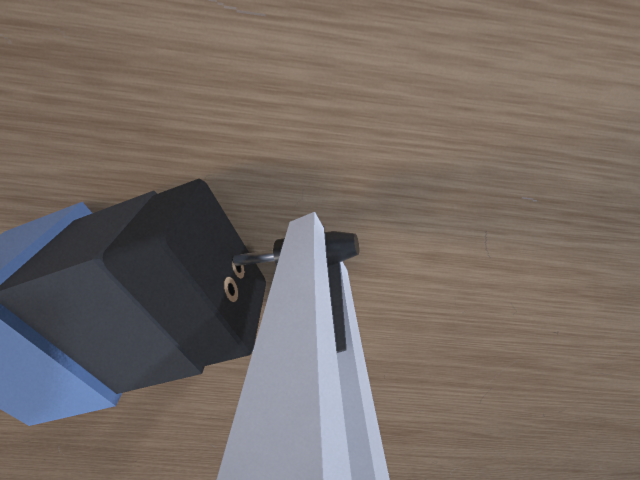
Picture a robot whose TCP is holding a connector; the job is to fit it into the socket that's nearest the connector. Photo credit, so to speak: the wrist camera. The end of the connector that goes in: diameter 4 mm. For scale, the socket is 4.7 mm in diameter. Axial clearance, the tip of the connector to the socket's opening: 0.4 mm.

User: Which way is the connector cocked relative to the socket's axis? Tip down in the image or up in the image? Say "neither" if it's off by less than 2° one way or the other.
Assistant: Up
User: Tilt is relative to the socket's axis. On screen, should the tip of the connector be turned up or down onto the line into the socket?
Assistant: down
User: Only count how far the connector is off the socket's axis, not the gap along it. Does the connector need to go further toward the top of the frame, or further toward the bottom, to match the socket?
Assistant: Further toward the bottom
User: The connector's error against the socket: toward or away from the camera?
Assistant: Toward
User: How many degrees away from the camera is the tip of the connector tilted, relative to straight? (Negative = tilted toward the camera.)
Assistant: 6°
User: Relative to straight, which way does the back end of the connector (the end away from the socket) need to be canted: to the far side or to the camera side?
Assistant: Far side
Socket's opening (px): (238, 266)
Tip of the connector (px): (234, 260)
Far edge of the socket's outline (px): (240, 266)
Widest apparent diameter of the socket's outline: 13 px
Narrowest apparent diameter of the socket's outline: 6 px
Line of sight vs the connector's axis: 58°
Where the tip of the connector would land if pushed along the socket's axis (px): (233, 260)
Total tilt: 10°
